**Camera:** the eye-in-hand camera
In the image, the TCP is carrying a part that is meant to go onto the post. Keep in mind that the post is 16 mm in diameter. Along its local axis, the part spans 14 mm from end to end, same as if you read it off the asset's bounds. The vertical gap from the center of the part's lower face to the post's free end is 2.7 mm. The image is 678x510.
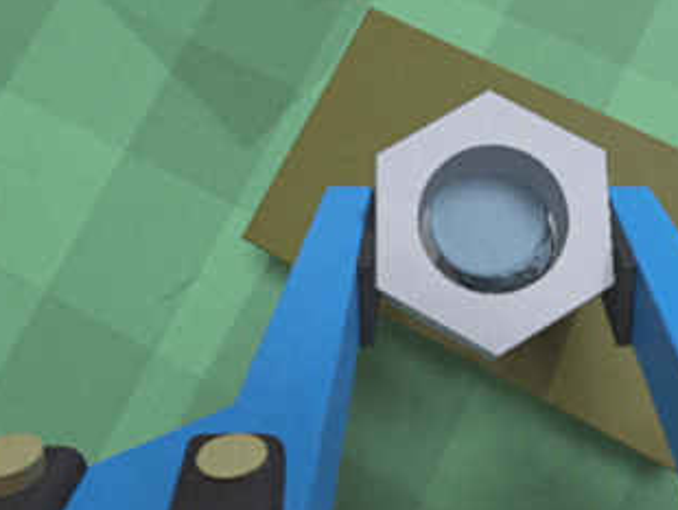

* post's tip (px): (487, 215)
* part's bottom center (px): (487, 238)
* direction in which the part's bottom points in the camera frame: [0.00, 0.28, 0.96]
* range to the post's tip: 12.2 cm
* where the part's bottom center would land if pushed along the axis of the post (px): (489, 241)
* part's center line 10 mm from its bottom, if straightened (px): (481, 226)
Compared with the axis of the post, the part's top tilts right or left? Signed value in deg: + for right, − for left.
7
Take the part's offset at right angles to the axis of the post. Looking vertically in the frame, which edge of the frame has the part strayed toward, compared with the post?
The bottom edge
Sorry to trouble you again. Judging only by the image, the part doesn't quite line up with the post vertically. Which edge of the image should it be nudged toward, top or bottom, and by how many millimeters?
Top, 3.3 mm
